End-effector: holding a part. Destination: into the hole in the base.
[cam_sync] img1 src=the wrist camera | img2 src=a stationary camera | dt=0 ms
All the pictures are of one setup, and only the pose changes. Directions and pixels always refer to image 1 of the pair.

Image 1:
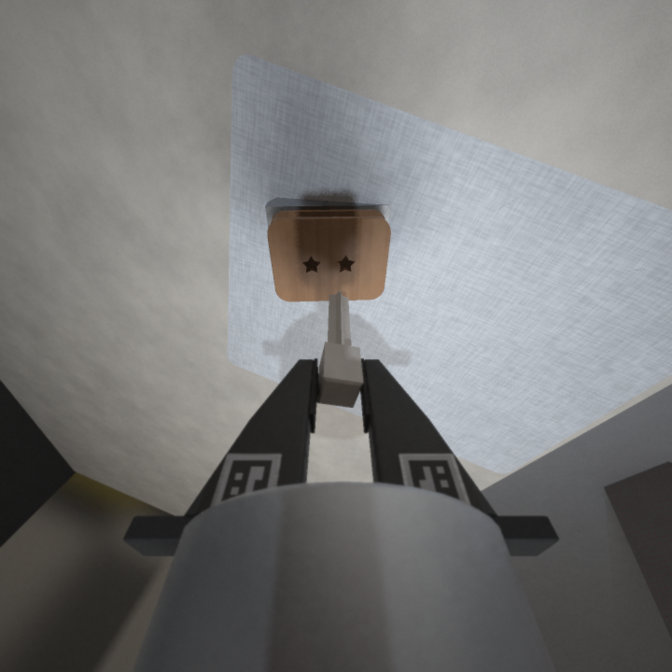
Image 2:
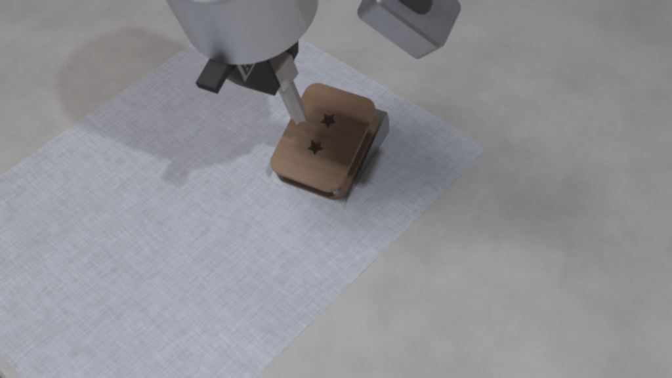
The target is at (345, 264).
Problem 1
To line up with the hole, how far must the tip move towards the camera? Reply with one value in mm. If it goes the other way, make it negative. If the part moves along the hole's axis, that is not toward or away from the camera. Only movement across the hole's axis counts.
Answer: 8.0
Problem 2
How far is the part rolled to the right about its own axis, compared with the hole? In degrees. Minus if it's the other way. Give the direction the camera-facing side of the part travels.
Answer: 12

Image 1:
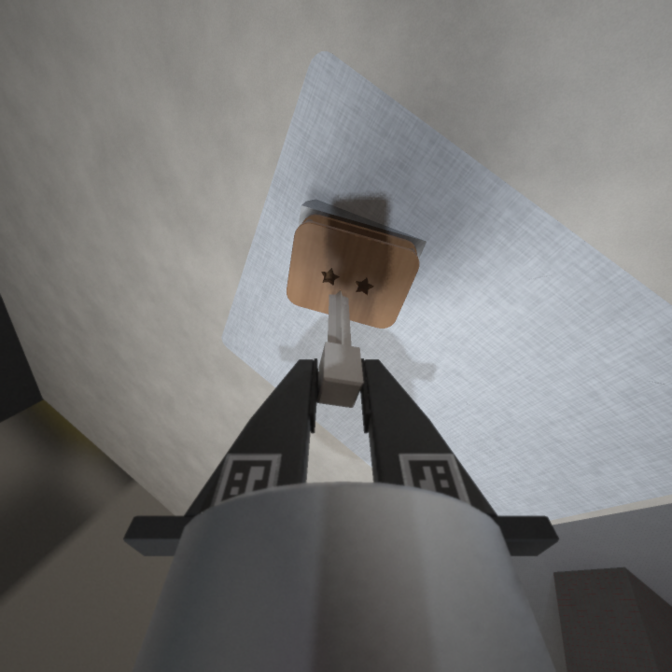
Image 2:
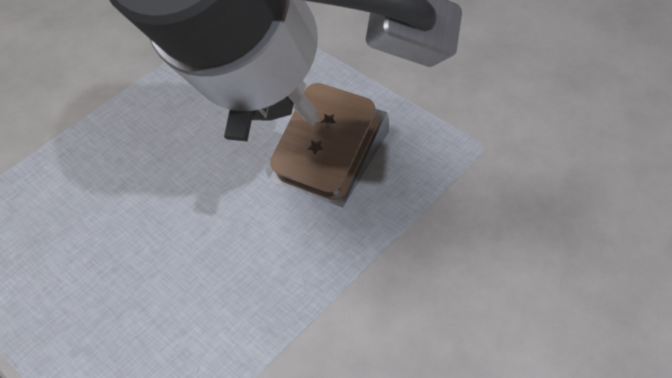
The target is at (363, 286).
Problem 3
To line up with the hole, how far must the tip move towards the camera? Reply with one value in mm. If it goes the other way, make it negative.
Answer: 3.5
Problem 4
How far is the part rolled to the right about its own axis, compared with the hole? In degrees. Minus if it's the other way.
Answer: -1

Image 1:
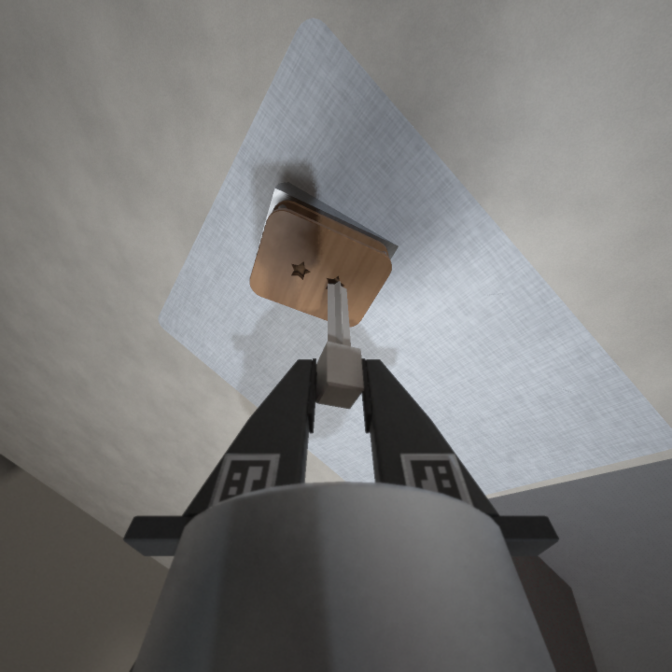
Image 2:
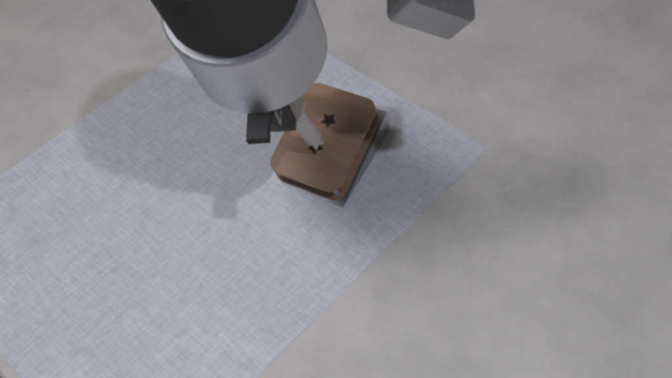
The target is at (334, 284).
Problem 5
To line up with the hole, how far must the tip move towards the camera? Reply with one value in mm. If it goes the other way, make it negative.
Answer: -3.0
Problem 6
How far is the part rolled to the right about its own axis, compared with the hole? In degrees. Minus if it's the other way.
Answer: -5

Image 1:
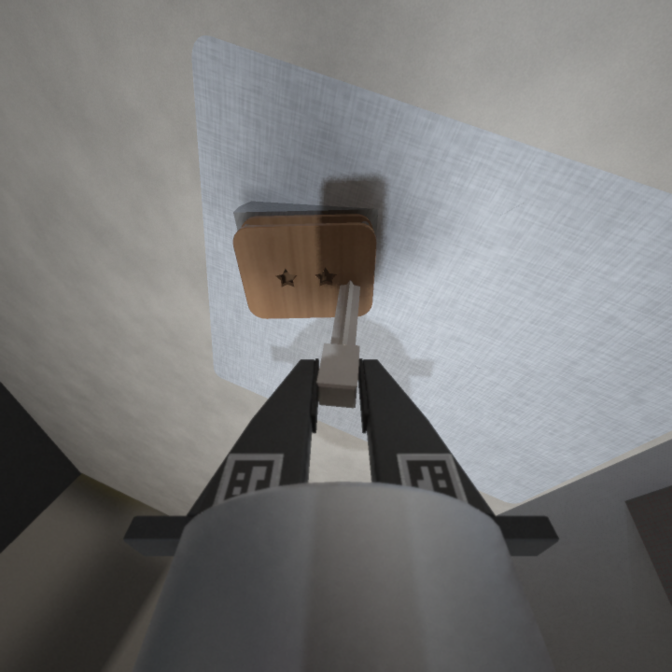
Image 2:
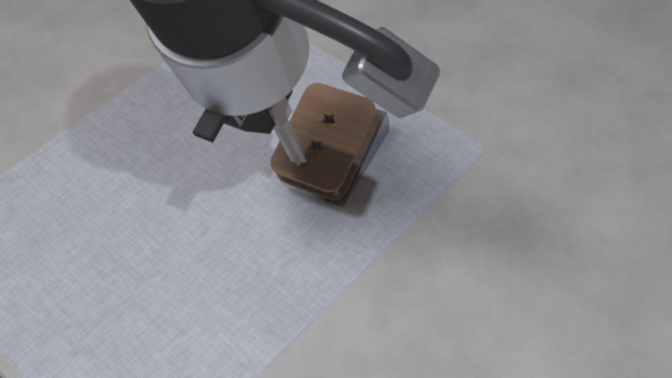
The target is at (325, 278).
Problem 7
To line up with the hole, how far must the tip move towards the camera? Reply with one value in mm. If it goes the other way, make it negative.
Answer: 6.5
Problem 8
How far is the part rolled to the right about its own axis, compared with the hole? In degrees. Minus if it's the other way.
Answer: 1
